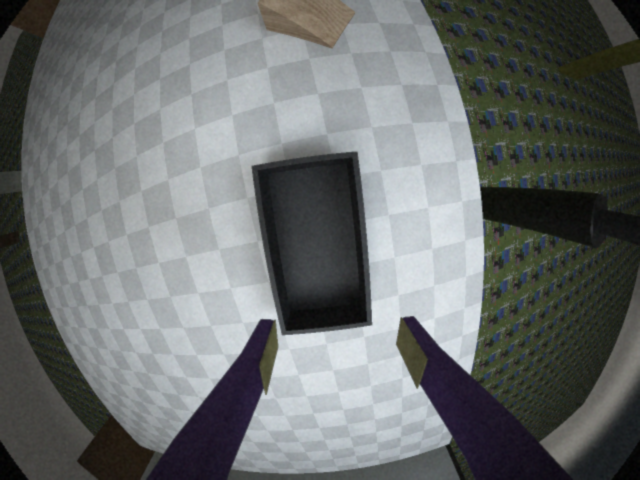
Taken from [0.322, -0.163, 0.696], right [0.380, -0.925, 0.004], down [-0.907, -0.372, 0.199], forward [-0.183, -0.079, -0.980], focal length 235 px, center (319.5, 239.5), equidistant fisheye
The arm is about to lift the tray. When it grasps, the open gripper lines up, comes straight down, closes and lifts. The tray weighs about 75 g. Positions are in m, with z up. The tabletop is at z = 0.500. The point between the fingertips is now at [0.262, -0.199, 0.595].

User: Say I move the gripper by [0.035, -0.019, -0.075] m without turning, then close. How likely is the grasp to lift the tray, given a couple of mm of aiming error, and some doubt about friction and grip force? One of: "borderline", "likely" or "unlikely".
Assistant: likely
